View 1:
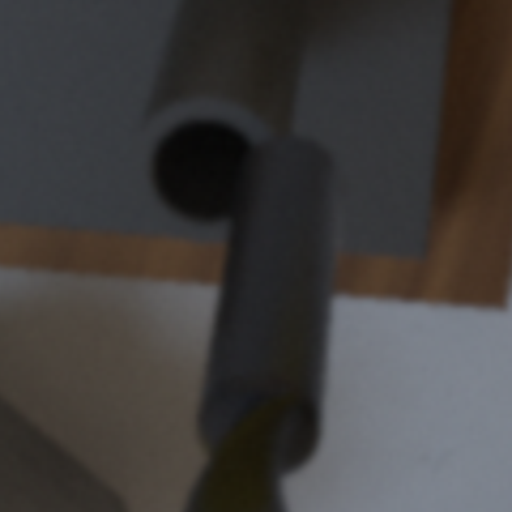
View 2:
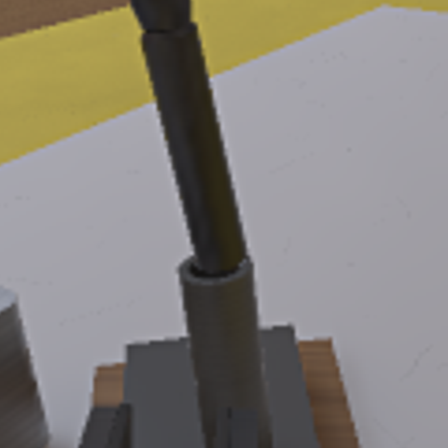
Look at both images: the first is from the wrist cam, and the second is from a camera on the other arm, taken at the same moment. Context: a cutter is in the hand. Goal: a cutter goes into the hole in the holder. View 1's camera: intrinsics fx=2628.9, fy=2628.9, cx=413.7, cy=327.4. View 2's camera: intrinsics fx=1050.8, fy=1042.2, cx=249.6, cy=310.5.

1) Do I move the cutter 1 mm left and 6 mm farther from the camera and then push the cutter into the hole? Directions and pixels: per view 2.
No. Tilt the cutter's rear end 5.5° right, pivoting on its leading end. Then make that move, and slide it straight in.
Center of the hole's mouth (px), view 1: (207, 171)
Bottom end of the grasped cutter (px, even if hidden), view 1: (290, 179)
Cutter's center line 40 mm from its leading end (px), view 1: (252, 479)
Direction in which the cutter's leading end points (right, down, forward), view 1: [0.01, -0.49, 0.87]
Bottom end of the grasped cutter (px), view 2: (223, 262)
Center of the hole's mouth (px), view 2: (215, 266)
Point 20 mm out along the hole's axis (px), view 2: (198, 142)
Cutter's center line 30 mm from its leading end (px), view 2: (175, 63)
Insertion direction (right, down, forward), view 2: [0.10, 0.86, 0.50]
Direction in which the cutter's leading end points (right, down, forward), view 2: [0.19, 0.84, 0.50]
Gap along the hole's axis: 4 mm
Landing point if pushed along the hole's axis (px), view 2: (226, 284)
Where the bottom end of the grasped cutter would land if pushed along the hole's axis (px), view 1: (293, 161)
